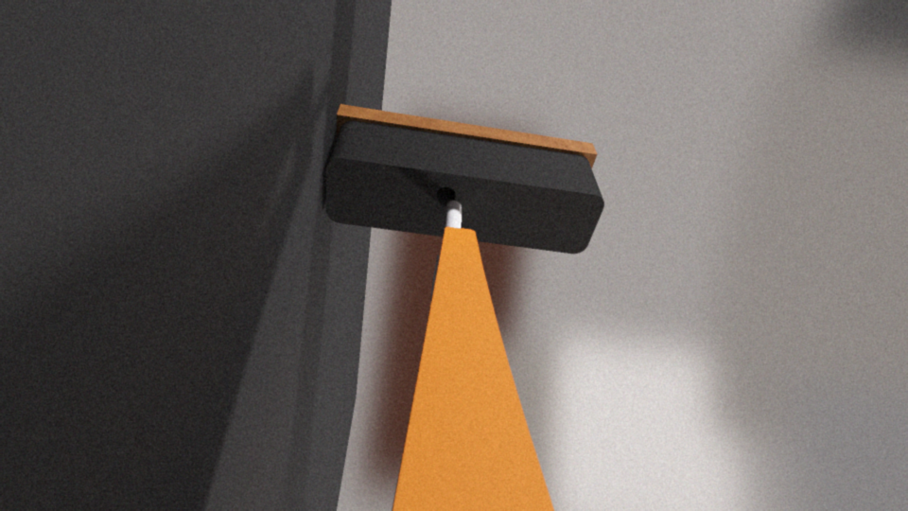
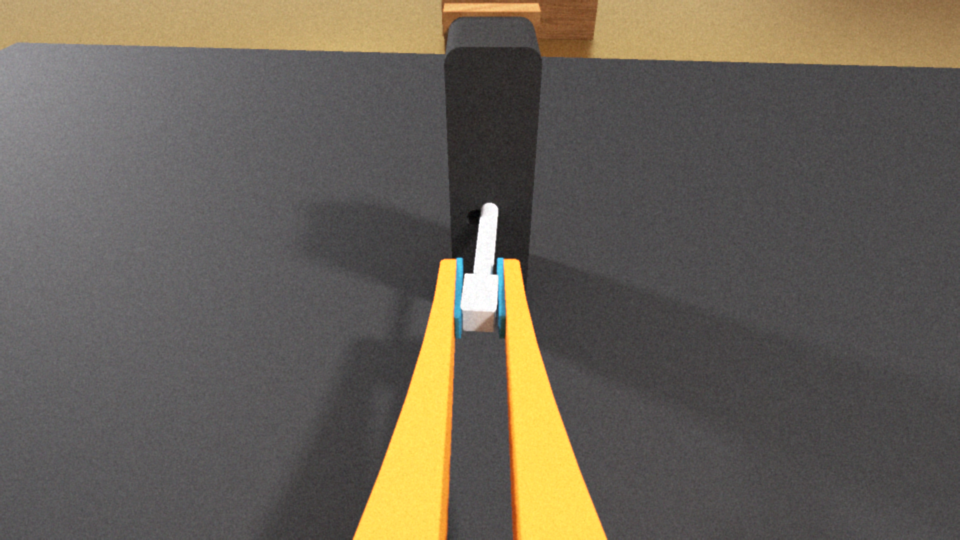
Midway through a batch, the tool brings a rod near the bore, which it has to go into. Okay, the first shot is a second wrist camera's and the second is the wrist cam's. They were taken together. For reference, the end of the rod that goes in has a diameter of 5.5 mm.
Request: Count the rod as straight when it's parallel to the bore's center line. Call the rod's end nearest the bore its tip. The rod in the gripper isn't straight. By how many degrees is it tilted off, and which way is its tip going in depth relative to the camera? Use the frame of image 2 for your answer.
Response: 2°, tip toward the camera
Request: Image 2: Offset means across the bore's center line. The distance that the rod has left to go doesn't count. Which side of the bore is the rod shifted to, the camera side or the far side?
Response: The camera side, 4 mm.
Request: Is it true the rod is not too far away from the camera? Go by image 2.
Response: Yes
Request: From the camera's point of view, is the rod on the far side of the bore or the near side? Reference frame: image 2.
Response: The near side
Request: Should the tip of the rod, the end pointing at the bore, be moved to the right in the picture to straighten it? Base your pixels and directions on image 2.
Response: No
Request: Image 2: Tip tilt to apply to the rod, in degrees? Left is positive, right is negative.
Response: +4°
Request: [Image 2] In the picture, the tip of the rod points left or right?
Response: right
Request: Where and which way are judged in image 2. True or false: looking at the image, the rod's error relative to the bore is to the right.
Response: True
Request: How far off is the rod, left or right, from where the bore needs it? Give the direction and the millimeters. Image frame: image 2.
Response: 4 mm right
